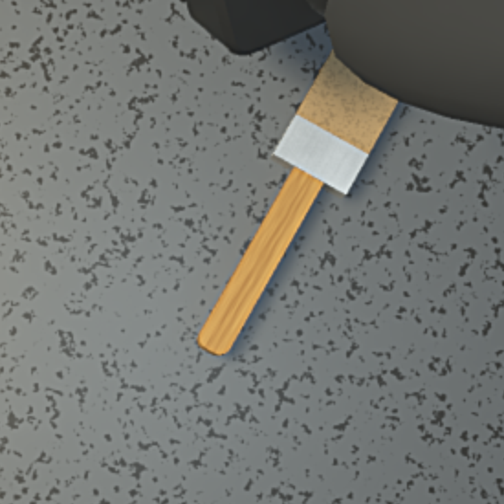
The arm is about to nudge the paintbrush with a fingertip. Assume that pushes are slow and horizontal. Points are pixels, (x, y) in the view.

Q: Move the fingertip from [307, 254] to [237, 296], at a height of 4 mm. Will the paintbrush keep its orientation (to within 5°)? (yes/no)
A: no
